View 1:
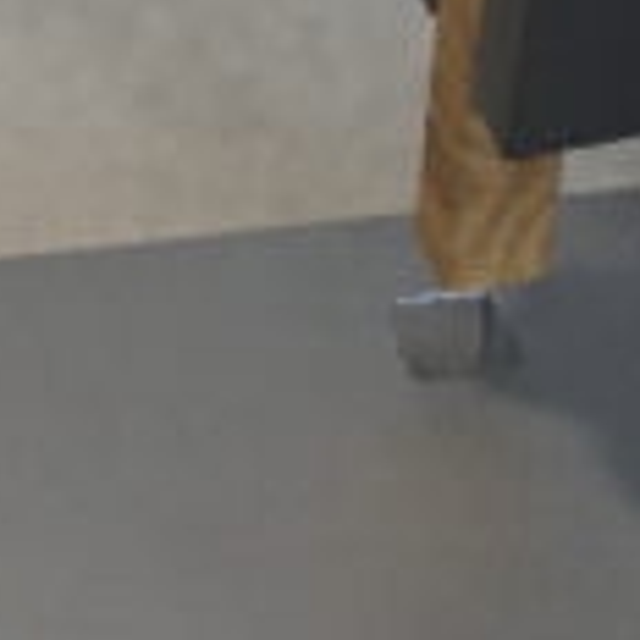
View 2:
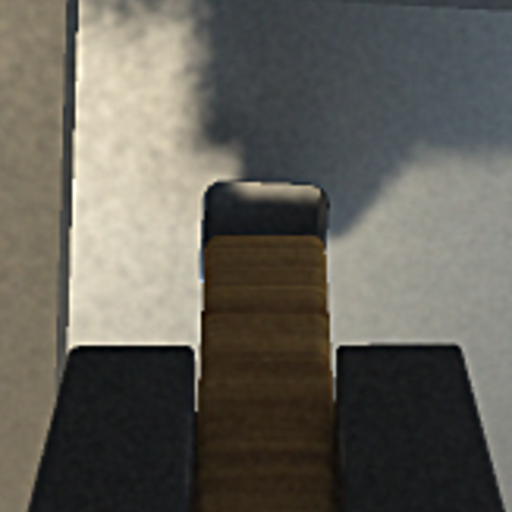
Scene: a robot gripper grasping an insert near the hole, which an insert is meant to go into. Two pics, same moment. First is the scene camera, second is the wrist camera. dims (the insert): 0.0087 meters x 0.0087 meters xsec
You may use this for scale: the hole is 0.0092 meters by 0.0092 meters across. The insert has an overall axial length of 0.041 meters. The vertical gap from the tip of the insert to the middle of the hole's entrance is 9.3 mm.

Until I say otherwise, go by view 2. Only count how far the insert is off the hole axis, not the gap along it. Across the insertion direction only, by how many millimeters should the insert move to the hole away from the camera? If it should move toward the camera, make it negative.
+0.9 mm
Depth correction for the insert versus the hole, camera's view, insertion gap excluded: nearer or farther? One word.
farther
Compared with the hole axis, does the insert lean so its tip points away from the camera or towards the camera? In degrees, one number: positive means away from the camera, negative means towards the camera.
-3
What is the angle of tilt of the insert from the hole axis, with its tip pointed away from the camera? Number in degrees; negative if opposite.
-3
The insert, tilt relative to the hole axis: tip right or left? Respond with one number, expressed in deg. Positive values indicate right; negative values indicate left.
0
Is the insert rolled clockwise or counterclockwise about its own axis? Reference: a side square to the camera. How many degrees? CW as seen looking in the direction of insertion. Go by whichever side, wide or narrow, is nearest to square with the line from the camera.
0°
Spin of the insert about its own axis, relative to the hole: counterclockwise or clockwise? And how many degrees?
4° counterclockwise
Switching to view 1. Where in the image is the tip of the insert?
(480, 248)
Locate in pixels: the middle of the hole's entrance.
(453, 336)
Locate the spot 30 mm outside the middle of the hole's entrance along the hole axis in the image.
(506, 43)
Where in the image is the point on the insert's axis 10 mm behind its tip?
(492, 152)
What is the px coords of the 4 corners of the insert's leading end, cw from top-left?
(410, 222), (515, 201), (552, 275), (445, 296)
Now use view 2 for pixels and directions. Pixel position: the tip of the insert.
(265, 287)
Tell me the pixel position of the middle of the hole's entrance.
(263, 238)
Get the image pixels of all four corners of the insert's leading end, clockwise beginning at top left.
(204, 235), (325, 234), (324, 338), (206, 338)
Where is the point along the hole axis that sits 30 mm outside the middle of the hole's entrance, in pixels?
(264, 461)
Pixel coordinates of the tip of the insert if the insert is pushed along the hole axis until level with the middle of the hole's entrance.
(264, 227)
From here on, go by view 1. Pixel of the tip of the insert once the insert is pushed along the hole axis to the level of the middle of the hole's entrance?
(464, 335)
